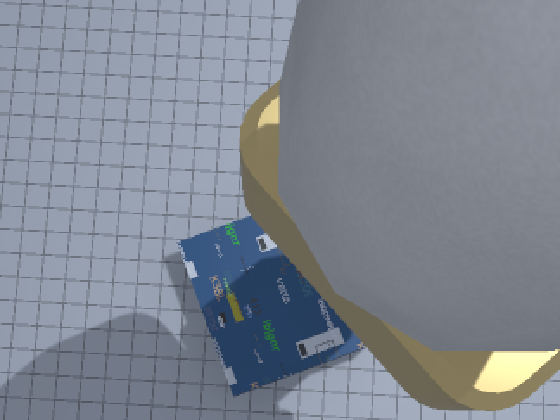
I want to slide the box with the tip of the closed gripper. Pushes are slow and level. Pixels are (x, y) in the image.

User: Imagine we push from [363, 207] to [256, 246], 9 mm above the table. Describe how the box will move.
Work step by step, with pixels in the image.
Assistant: In the image, it goes mostly left.
The center of mass is at [272, 296].
The push's line passes above the center of mass.
Pushing left, above the center of mass, turns it counterclockwise.
Answer: It slides, and turns counterclockwise by about 35° (seen from above).
